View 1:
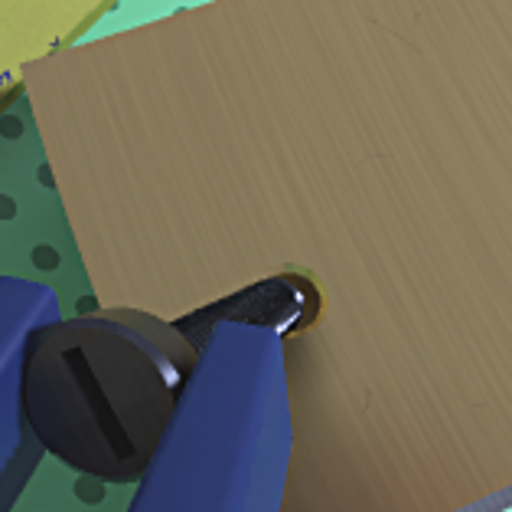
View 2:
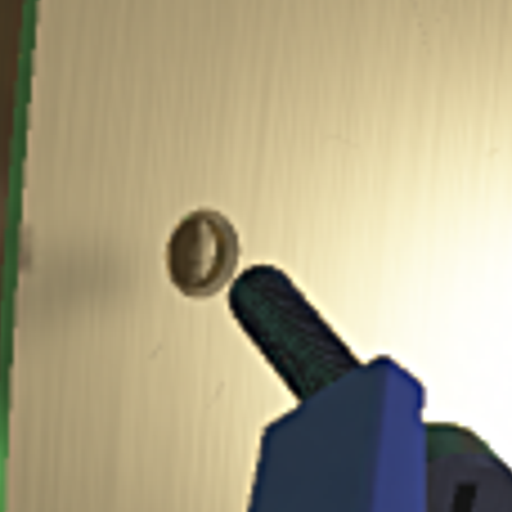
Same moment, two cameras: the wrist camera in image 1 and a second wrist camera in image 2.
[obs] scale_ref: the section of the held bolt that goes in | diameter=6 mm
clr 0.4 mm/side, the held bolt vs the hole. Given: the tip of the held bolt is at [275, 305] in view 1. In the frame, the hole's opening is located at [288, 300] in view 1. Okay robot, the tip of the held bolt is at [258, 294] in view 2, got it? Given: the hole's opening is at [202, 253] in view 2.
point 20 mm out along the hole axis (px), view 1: [273, 258]
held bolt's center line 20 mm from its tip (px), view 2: [333, 386]
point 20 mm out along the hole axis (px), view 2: [338, 278]
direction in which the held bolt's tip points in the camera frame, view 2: [-0.37, -0.41, 0.83]
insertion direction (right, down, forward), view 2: [-0.67, -0.17, 0.72]
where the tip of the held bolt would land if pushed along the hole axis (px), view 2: [186, 279]
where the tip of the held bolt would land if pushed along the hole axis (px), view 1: [284, 325]
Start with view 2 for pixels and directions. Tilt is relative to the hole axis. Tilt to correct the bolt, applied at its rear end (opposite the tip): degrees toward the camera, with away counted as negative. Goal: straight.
-16°
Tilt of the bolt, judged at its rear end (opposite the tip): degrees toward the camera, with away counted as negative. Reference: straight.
16°
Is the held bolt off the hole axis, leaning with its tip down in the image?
no
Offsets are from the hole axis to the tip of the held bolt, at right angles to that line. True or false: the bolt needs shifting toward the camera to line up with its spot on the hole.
False
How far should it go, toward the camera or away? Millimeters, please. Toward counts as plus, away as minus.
-1 mm
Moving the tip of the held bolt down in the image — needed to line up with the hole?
no
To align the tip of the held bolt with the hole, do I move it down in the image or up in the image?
up
